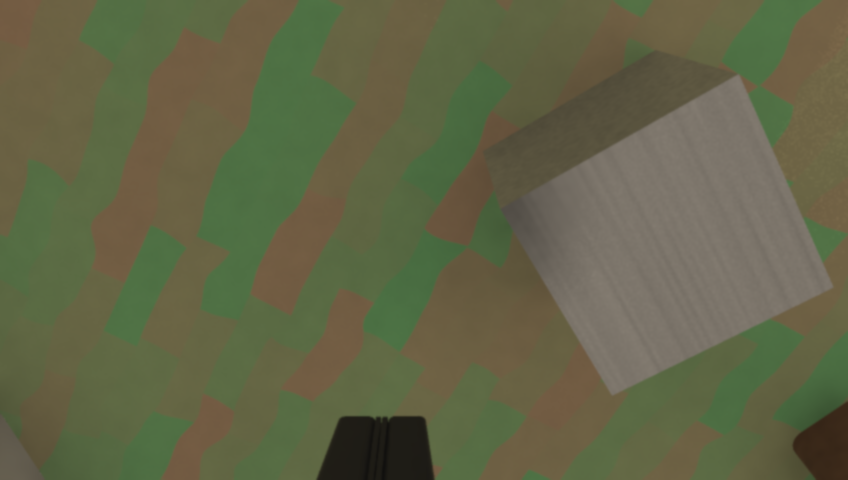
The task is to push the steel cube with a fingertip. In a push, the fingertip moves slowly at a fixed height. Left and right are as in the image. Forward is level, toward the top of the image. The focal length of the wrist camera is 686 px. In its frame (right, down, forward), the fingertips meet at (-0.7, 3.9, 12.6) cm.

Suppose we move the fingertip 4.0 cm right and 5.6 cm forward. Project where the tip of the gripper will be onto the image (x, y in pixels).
(631, 152)

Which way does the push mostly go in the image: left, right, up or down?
up

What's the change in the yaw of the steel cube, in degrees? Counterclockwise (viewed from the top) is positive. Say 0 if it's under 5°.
-39

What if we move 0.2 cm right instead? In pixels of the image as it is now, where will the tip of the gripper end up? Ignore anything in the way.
(393, 450)
